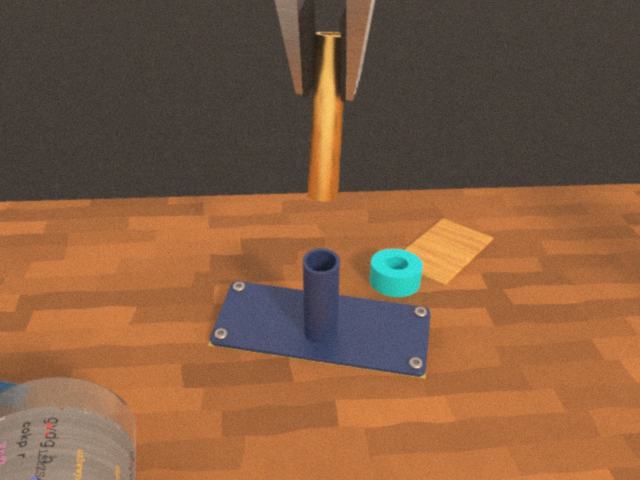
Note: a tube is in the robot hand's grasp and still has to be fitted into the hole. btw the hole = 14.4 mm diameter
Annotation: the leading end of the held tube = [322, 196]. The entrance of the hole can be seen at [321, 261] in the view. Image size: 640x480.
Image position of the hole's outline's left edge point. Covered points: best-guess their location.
[306, 260]

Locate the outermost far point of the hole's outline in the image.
[321, 250]

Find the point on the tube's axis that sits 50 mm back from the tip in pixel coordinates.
[328, 85]

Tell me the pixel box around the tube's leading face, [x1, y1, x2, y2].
[307, 191, 337, 201]

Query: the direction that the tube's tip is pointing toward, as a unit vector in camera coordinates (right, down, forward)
[-0.05, 0.91, 0.40]

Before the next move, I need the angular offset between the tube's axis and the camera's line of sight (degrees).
70.1°

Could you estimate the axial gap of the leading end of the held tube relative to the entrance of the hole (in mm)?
31.9 mm

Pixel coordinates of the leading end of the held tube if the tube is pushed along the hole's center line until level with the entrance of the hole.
[322, 247]

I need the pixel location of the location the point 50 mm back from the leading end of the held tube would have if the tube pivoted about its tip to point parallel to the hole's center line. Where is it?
[323, 98]

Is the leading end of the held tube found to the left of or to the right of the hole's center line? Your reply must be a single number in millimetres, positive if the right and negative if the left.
+0.4

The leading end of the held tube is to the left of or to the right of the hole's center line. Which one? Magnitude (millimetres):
Right, 0.4 mm

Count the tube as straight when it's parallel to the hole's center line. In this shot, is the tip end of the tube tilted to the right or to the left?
It's tilted to the left.

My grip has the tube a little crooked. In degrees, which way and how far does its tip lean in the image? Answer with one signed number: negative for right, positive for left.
2.6°

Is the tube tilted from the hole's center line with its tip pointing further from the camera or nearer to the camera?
Nearer

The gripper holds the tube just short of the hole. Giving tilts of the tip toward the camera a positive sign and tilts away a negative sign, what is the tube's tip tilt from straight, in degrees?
+18.4°

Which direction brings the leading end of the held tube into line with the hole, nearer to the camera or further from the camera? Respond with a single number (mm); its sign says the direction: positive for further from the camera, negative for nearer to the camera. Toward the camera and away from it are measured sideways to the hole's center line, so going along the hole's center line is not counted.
-9.2

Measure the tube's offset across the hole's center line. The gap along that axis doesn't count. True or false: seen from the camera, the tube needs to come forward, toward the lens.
True
